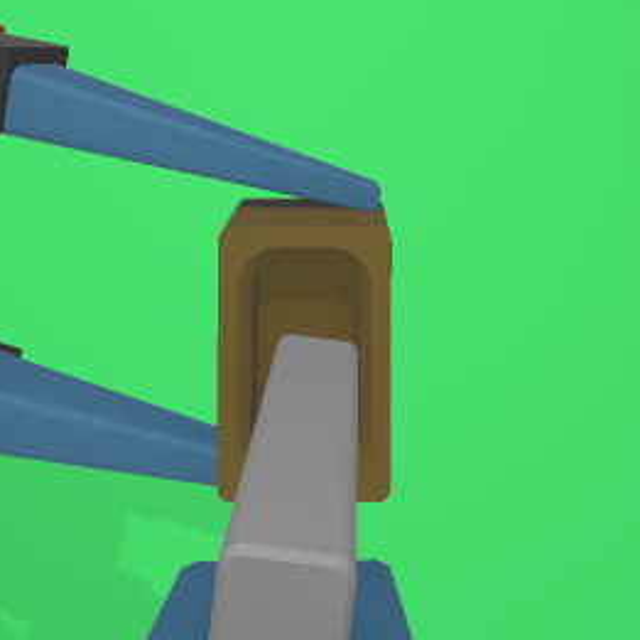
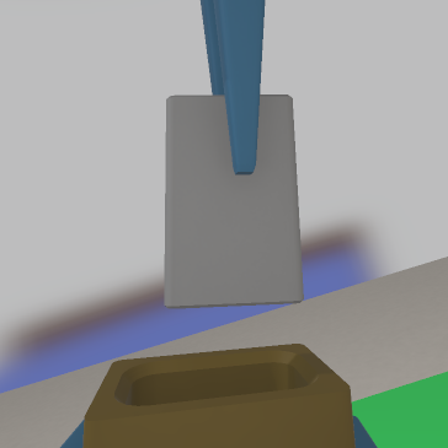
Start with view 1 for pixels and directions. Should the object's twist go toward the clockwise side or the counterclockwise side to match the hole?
counterclockwise

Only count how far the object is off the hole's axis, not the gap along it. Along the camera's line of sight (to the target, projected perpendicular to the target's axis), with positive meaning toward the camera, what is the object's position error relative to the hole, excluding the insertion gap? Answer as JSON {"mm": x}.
{"mm": -3.9}

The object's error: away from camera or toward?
Away from the camera.

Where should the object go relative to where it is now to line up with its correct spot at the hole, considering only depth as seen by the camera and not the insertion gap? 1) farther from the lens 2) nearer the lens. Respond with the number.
2

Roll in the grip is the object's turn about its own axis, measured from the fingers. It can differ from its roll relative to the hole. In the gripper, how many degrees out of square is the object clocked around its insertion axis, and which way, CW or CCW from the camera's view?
6.5° CW

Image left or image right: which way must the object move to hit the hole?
Image left

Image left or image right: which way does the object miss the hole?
Image right
